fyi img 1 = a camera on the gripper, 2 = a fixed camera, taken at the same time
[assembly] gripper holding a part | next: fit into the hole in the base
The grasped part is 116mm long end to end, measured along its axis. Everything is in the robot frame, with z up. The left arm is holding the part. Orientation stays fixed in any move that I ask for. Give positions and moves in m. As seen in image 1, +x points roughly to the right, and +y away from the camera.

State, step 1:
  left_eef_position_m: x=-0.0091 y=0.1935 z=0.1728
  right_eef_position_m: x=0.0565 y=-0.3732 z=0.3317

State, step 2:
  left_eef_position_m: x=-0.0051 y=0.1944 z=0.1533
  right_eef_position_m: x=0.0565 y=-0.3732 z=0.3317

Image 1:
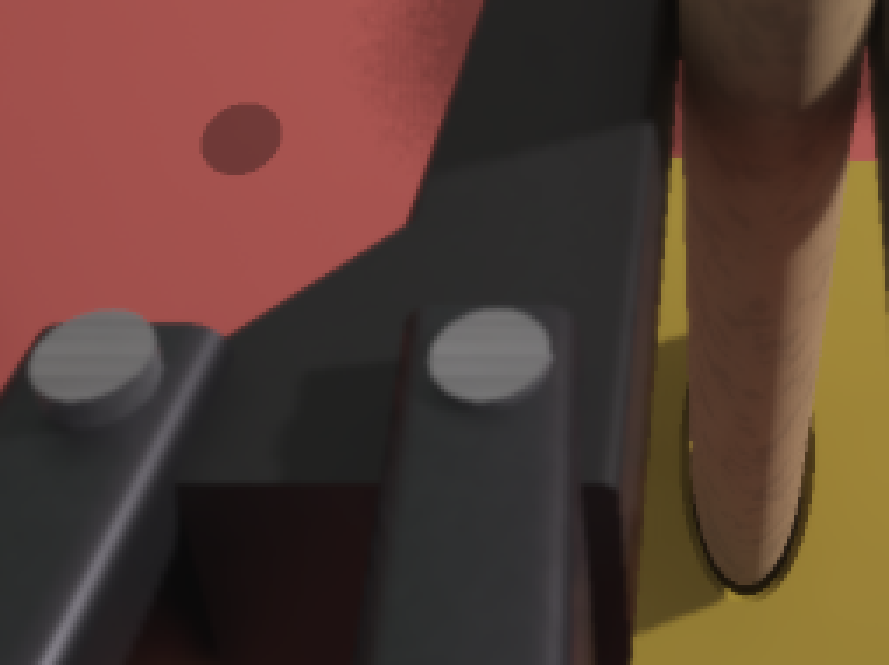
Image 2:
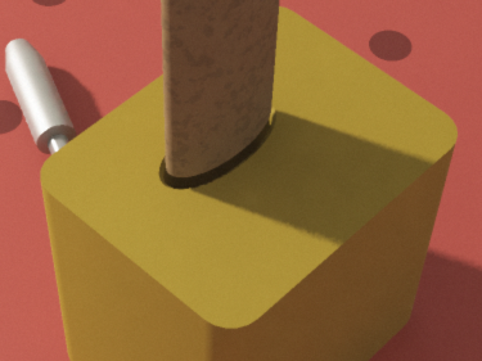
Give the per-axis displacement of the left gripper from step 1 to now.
x=0.0040 y=0.0009 z=-0.0195
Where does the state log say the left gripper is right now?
x=-0.0051 y=0.1944 z=0.1533
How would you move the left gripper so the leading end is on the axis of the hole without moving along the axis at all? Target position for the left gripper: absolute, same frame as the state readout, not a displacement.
x=-0.0050 y=0.1945 z=0.1533
